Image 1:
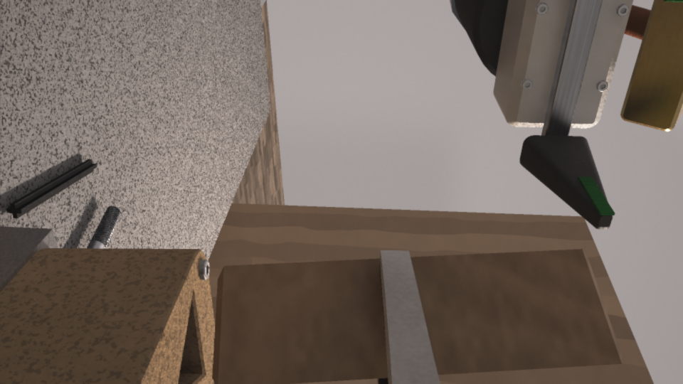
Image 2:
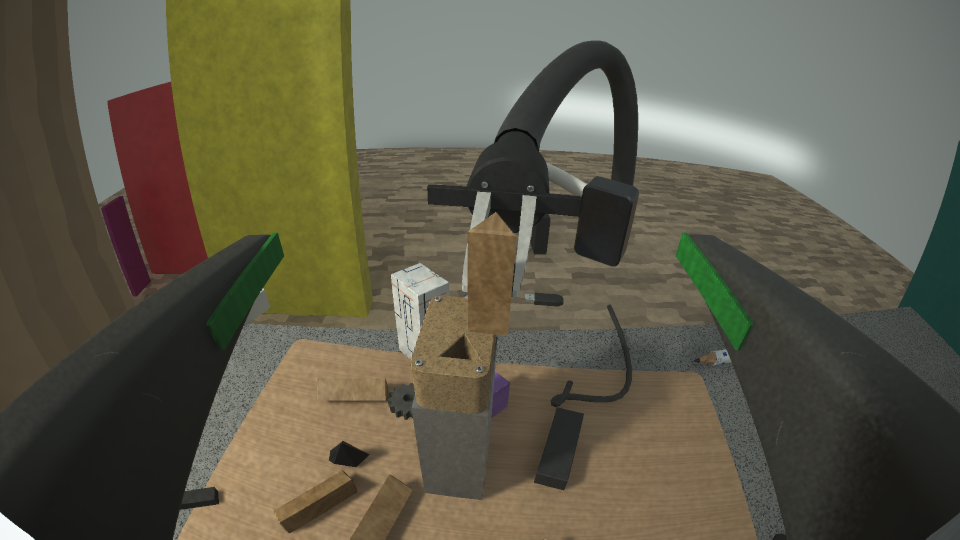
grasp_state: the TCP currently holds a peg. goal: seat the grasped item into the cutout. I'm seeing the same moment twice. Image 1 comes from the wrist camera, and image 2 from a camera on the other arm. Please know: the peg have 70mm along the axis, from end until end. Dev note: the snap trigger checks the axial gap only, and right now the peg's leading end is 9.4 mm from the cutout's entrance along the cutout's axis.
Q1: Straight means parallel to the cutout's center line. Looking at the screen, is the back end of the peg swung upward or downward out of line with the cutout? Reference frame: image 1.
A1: upward

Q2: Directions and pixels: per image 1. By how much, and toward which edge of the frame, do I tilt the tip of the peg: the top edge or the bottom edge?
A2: 3.6° toward the top edge

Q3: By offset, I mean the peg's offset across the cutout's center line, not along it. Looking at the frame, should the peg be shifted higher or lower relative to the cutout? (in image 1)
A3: Lower

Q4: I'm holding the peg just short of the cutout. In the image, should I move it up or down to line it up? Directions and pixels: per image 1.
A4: down

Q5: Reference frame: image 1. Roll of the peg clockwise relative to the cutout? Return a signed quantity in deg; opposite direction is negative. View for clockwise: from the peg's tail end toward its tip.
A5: 1.4

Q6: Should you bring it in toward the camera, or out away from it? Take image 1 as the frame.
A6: Out away from it

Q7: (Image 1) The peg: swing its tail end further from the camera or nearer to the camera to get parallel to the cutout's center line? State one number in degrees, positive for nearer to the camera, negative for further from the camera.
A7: 3.9

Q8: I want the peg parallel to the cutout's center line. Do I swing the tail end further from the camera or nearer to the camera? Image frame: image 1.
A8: nearer
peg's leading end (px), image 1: (219, 337)
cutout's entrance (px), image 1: (192, 355)
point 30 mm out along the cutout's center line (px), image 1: (335, 356)
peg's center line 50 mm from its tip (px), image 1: (490, 322)
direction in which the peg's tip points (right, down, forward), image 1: [-1.00, 0.04, -0.06]
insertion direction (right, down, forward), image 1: [-1.00, 0.00, 0.02]
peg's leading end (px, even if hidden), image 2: (489, 326)
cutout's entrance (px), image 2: (461, 349)
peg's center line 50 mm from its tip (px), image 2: (492, 258)
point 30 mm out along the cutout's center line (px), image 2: (460, 309)
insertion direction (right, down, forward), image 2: [-0.02, 0.82, 0.57]
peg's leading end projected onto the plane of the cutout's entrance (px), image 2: (488, 338)
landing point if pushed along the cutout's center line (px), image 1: (167, 336)

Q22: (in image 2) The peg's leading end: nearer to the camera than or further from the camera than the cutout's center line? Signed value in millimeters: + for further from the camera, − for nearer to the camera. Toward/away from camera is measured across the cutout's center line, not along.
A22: 9.7
